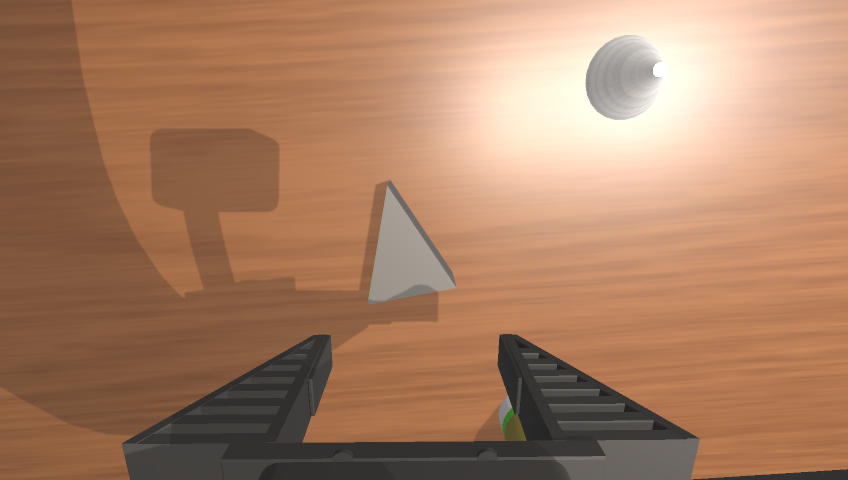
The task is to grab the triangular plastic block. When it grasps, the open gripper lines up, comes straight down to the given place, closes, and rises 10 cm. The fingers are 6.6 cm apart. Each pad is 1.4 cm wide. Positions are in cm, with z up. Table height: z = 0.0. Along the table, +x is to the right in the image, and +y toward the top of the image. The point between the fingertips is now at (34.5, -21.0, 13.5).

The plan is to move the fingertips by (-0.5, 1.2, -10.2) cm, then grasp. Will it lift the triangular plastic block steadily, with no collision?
No.

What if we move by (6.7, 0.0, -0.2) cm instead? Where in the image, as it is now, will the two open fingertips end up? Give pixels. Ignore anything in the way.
(500, 346) and (662, 345)

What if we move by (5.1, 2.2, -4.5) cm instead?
(451, 261) and (584, 261)
